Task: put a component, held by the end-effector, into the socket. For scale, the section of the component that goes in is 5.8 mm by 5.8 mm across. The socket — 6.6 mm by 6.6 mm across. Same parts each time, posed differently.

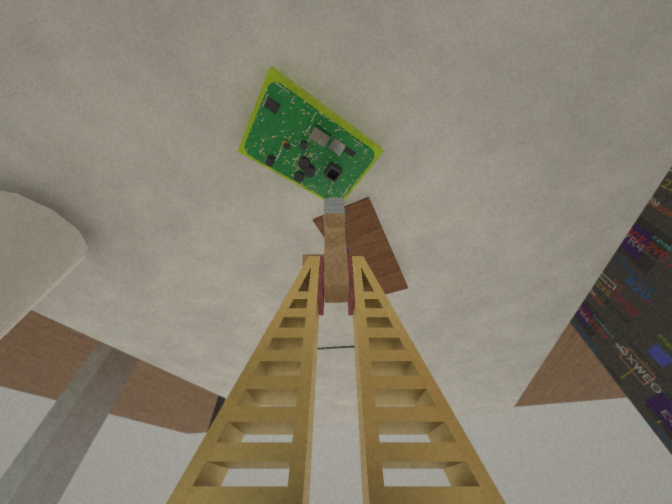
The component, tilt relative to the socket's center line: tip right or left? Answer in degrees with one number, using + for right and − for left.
-1

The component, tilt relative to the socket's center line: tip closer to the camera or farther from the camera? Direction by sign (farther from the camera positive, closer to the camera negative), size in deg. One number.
-1

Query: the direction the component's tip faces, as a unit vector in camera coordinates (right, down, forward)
[-0.02, -0.71, 0.71]

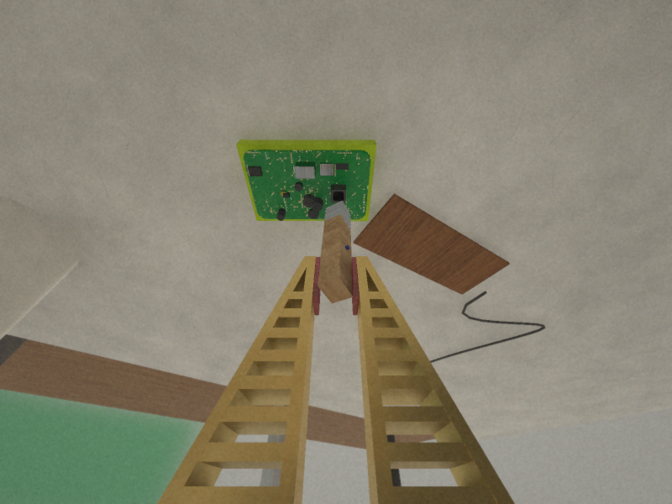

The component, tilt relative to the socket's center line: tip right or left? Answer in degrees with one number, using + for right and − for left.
1

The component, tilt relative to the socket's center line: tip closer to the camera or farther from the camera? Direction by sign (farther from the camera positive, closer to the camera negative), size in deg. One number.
3

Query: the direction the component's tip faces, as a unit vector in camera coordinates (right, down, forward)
[0.02, -0.64, 0.76]

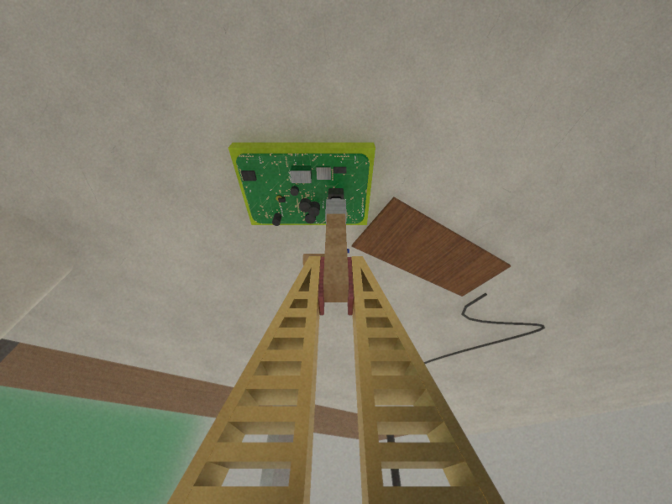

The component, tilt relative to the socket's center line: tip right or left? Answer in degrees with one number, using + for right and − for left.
0

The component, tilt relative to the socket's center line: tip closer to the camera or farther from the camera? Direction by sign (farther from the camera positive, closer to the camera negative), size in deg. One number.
0

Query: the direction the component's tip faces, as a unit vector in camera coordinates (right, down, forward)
[0.00, -0.69, 0.72]

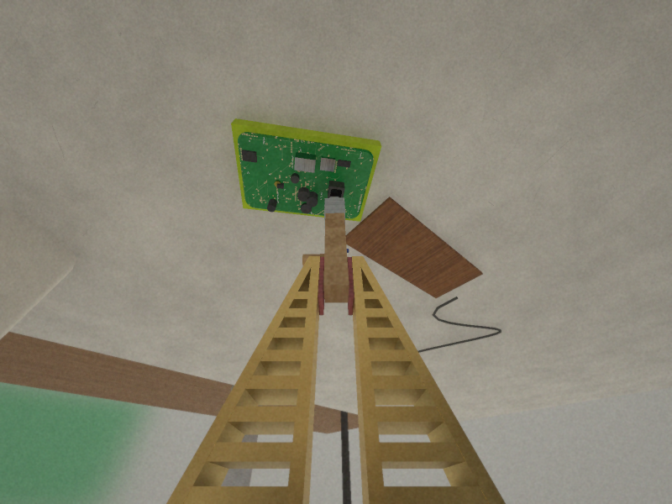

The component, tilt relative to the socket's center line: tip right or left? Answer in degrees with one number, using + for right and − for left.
0

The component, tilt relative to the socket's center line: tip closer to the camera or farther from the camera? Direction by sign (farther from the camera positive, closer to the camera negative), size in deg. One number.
0

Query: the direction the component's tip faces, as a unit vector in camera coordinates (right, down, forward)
[-0.02, -0.71, 0.70]

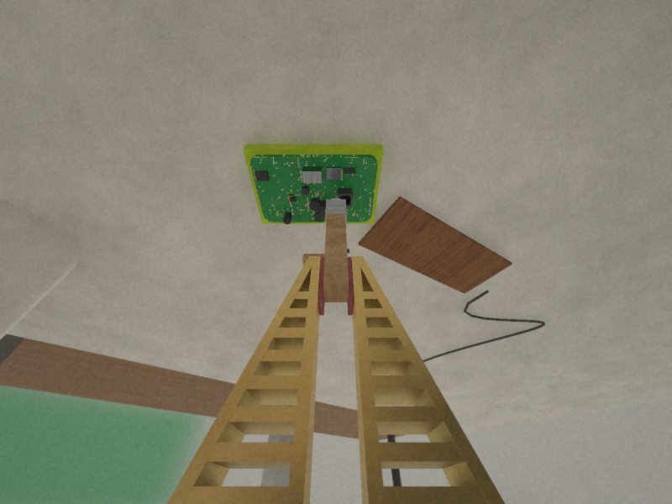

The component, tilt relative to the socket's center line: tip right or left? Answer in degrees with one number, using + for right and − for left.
0

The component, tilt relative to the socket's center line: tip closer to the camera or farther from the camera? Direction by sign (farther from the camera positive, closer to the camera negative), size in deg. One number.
0

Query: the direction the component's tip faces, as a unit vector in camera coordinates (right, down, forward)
[0.00, -0.69, 0.72]

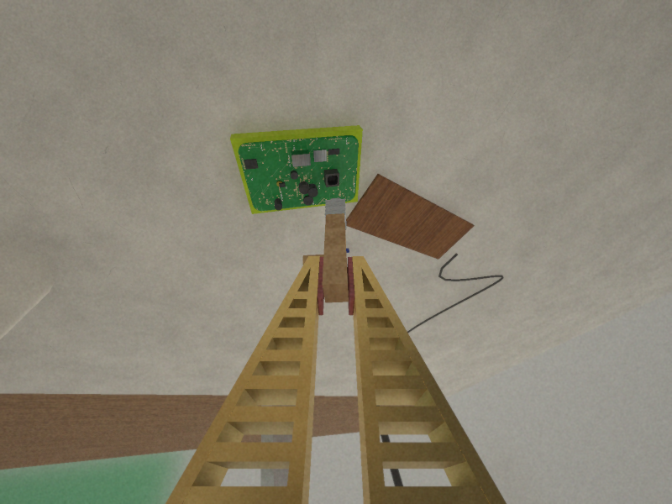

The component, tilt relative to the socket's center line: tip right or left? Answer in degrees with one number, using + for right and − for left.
11

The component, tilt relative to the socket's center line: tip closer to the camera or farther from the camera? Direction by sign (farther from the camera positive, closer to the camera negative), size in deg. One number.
4

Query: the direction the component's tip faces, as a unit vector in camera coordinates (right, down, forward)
[0.00, -0.69, 0.72]

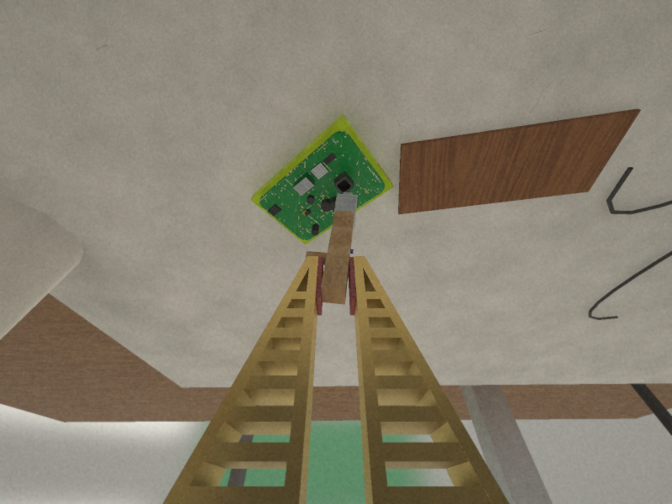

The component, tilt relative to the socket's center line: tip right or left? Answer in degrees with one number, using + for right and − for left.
7

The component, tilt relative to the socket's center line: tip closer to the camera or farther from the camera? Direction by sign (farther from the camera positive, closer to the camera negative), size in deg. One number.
-5

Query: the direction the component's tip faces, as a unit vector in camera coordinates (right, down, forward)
[0.12, -0.75, 0.65]
